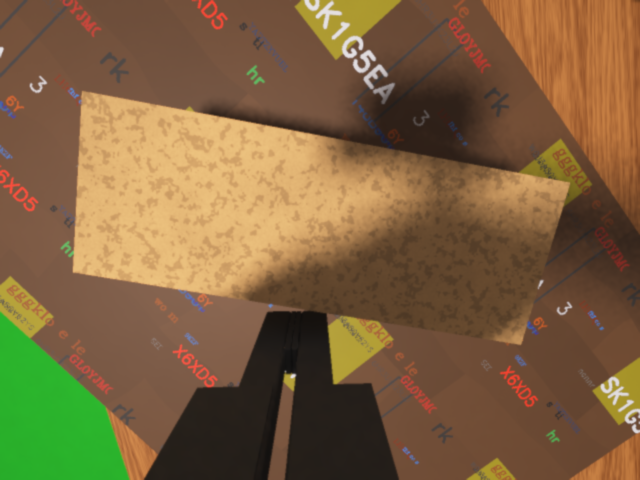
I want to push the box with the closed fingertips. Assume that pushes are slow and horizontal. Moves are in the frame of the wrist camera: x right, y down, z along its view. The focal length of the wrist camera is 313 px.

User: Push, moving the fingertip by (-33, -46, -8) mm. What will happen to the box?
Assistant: It slides, and turns clockwise by about 20° (seen from above).
